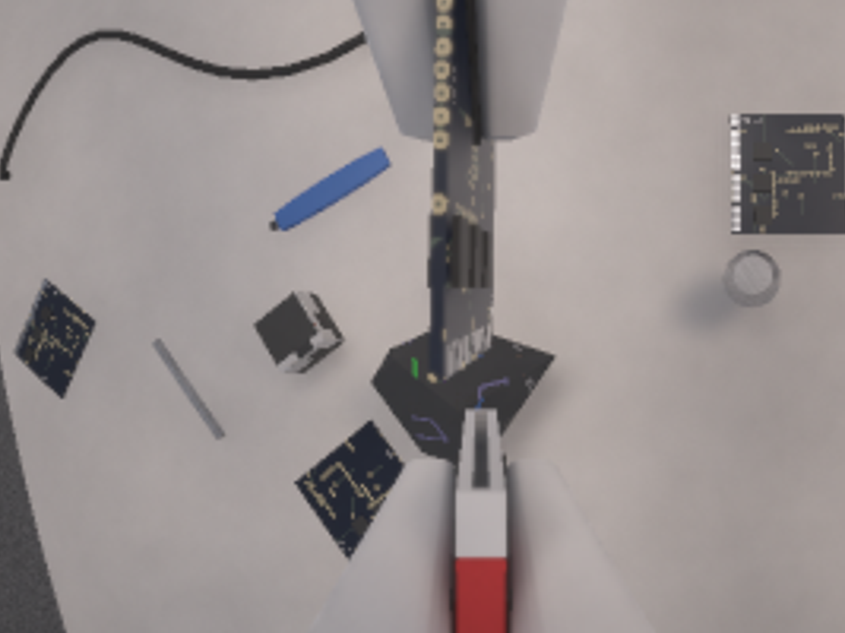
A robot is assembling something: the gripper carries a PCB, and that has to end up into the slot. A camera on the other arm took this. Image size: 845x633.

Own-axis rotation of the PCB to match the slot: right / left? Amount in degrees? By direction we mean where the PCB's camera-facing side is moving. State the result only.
6 degrees right
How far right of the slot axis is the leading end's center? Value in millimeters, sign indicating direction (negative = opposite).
-1.8
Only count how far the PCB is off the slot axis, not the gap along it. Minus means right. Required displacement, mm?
-1.8 mm
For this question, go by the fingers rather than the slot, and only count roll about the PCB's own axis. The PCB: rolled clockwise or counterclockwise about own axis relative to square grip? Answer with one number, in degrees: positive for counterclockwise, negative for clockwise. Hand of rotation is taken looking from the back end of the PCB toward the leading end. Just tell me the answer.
-1
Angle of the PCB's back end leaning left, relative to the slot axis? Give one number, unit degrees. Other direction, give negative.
-1
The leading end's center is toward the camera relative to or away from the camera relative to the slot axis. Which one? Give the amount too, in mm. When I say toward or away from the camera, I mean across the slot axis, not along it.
Hard to tell from this view: somewhere between 5.0 mm toward and 5.0 mm away. I'd look again from closer, or from another side.
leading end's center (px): (467, 361)
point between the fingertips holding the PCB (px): (471, 122)
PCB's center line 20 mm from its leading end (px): (470, 213)
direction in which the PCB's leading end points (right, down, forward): [-0.02, 1.00, -0.07]
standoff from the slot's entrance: 10.7 mm
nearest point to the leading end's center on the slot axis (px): (481, 362)
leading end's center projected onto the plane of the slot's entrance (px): (467, 438)
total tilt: 1 degree
